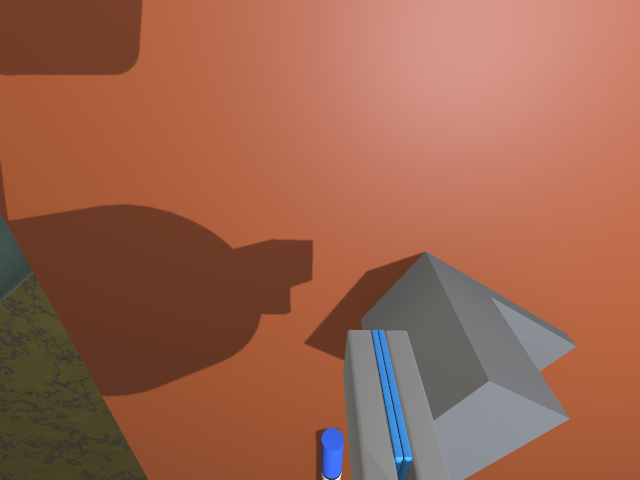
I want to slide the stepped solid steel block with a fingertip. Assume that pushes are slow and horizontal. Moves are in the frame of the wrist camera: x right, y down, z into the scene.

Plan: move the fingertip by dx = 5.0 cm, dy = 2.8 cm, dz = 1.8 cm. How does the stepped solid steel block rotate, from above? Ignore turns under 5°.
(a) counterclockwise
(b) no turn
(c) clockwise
c

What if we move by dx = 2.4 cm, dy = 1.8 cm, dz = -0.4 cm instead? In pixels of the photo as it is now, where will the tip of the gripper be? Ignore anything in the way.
(451, 413)

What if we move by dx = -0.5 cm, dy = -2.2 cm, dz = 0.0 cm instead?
(356, 287)

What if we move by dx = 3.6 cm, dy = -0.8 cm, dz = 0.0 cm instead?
(482, 329)

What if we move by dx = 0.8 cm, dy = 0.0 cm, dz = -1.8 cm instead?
(411, 375)
